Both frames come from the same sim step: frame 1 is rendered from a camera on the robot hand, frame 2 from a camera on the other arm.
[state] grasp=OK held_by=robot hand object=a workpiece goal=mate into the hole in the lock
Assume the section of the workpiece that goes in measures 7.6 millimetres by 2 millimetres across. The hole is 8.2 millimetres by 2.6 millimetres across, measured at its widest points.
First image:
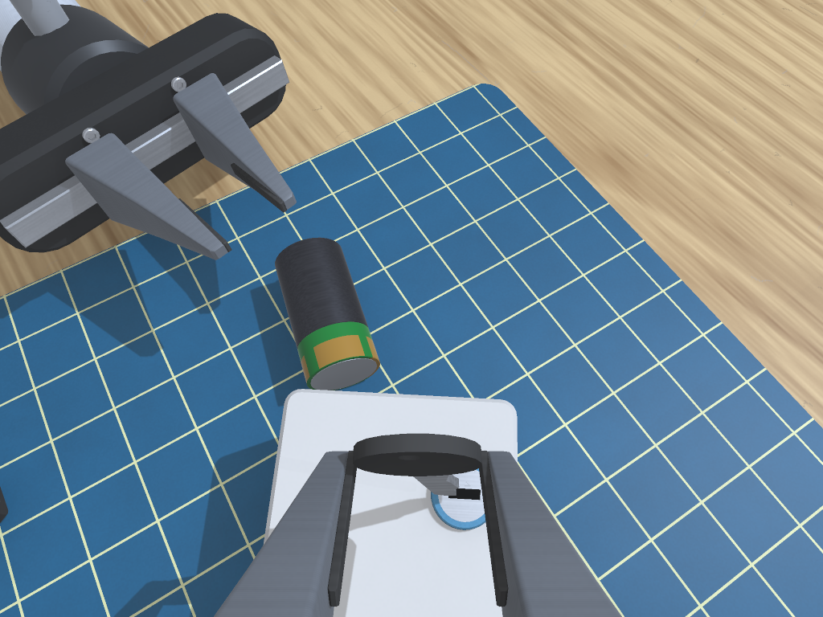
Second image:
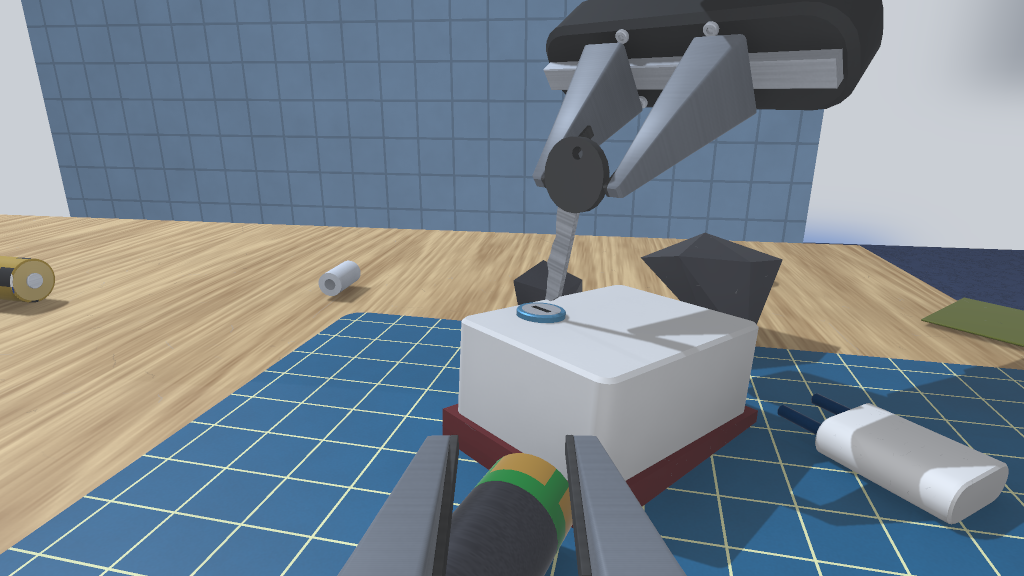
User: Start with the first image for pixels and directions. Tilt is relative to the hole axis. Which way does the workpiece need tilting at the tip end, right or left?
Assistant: Left

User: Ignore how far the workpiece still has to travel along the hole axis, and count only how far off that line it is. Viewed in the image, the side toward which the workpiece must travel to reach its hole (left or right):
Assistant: Right

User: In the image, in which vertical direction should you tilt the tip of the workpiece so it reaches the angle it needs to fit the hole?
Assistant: Up

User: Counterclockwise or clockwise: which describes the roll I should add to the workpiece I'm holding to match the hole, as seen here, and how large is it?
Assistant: Clockwise, 3.1°.

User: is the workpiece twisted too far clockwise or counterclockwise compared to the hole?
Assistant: counterclockwise
